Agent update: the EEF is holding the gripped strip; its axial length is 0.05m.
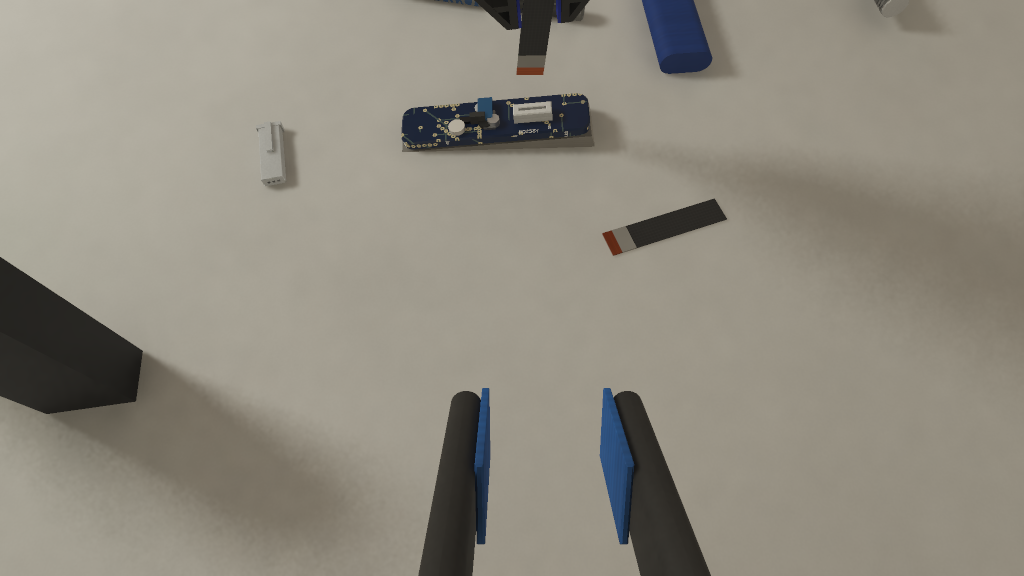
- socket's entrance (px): [532, 107]
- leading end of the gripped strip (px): [529, 74]
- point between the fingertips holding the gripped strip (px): [538, 18]
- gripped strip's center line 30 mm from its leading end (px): [537, 11]
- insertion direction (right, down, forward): [0.09, 0.45, 0.89]
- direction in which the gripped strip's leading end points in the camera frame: [-0.07, 0.42, 0.91]
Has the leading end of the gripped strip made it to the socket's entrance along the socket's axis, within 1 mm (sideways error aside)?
no
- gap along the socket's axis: 16 mm
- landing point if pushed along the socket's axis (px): [532, 103]
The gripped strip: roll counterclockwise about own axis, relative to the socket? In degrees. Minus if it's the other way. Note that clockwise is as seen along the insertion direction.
3
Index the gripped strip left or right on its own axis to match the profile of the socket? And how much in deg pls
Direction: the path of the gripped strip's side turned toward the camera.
left, 3 degrees
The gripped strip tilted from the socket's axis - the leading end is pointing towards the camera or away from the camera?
away
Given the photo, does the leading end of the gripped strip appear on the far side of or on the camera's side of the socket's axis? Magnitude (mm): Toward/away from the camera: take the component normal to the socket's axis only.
far side, 2 mm
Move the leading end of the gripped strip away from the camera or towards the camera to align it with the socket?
towards
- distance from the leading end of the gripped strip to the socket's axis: 2 mm
